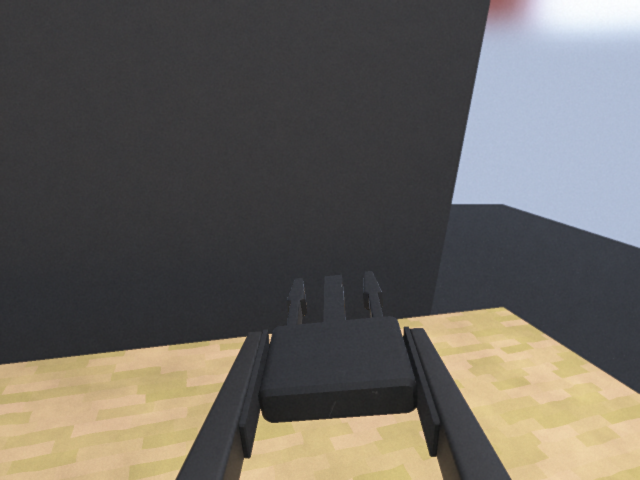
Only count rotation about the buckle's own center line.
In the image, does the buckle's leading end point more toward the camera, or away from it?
away
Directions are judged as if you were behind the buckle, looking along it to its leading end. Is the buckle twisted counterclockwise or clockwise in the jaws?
counterclockwise
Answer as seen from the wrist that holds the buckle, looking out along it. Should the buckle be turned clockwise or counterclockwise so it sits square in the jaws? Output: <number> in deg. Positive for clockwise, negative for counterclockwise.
5
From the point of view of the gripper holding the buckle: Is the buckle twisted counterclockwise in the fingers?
yes
